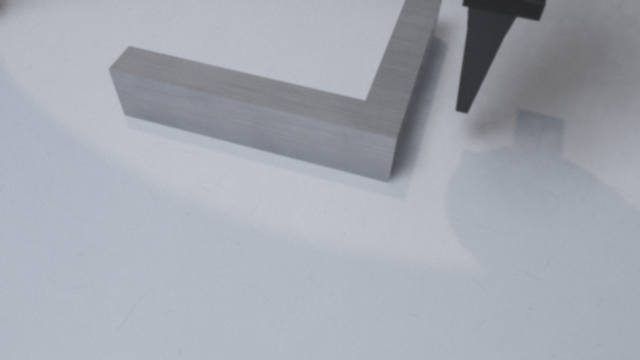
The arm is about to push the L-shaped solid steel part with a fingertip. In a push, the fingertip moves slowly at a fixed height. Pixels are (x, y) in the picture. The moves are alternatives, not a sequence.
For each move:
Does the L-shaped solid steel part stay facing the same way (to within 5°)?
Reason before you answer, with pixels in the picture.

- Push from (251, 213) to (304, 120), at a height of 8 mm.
Center of mass: (322, 90)
Looking along the push, its line passes 4 mm left of the center of mass.
That leaves almost no lever to turn it.
Answer: Yes.

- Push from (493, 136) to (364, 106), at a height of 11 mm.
Center of mass: (322, 90)
Looking along the push, its line passes 1 mm right of the center of mass.
That leaves almost no lever to turn it.
Answer: Yes.
